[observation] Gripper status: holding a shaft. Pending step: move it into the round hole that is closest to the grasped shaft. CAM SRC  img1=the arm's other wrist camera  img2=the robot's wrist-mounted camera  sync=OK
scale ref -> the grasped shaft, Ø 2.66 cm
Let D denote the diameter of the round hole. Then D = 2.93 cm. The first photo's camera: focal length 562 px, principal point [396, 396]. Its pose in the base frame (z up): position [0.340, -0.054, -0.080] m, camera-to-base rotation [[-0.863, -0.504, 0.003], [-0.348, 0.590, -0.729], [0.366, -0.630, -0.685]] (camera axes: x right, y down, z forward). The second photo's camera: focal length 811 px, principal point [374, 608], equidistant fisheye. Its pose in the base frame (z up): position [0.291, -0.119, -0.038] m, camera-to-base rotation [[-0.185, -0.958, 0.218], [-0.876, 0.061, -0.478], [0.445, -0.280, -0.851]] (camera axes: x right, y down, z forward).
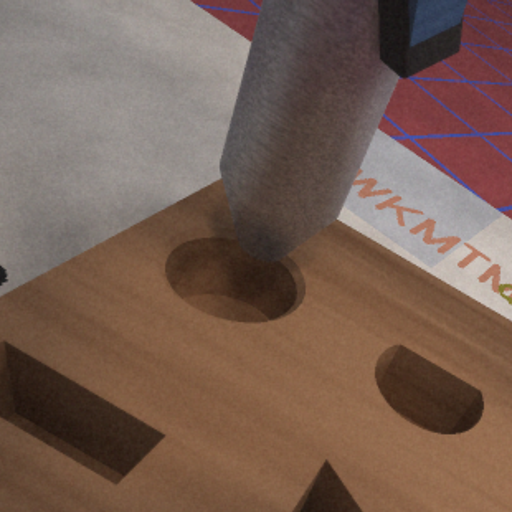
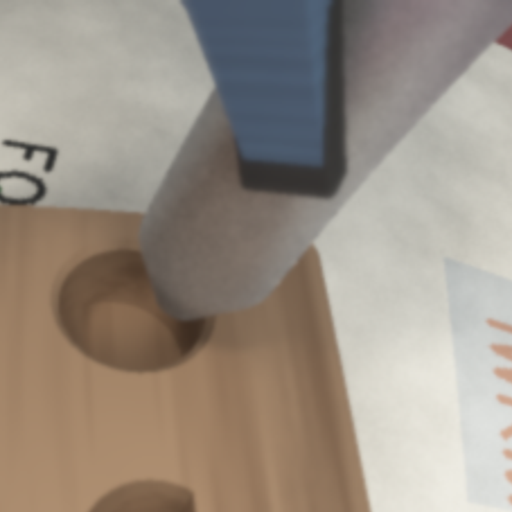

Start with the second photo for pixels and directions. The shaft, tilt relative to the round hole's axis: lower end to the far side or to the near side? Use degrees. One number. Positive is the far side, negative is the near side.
1.0
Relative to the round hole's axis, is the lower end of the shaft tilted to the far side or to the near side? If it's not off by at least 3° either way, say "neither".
neither
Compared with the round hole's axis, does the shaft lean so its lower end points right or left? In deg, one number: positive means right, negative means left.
-5.4
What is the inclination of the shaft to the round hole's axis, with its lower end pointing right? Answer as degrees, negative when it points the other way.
-5.4
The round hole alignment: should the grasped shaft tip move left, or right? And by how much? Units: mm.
7.9 mm left
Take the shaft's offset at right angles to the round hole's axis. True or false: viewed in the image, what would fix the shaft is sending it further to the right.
False
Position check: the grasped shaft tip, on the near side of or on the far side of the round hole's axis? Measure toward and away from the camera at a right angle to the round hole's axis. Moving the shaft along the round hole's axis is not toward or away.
Far side
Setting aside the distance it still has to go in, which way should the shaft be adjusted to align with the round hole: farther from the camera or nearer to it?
Nearer
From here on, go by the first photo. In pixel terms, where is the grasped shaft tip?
[261, 247]
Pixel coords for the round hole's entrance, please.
[235, 272]
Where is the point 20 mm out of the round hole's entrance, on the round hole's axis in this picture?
[252, 194]
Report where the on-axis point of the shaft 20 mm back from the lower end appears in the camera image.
[288, 169]
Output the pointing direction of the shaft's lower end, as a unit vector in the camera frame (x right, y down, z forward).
[-0.44, 0.65, 0.62]
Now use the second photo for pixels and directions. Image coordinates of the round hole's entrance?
[134, 301]
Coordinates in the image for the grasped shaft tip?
[180, 297]
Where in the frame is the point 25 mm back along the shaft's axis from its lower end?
[232, 217]
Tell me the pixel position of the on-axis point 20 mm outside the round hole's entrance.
[159, 233]
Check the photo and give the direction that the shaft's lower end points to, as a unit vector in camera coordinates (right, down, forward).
[-0.52, 0.24, 0.82]
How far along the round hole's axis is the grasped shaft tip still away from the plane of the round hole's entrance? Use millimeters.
3.7 mm
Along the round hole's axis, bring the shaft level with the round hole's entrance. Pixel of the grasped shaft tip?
[175, 308]
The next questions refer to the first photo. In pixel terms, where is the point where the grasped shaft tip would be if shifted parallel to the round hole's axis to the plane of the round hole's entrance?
[258, 259]
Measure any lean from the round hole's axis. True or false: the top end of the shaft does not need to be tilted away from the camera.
True
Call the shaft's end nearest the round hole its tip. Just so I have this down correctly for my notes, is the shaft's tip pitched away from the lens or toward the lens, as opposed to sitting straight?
Toward
